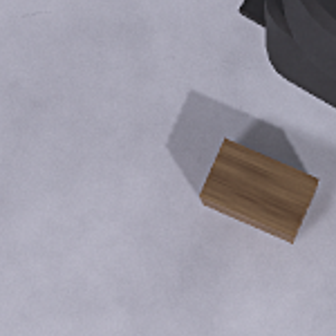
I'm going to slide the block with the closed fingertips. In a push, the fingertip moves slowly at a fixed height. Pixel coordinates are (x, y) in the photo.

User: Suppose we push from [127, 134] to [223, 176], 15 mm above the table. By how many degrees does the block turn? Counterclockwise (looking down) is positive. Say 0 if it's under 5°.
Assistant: 0
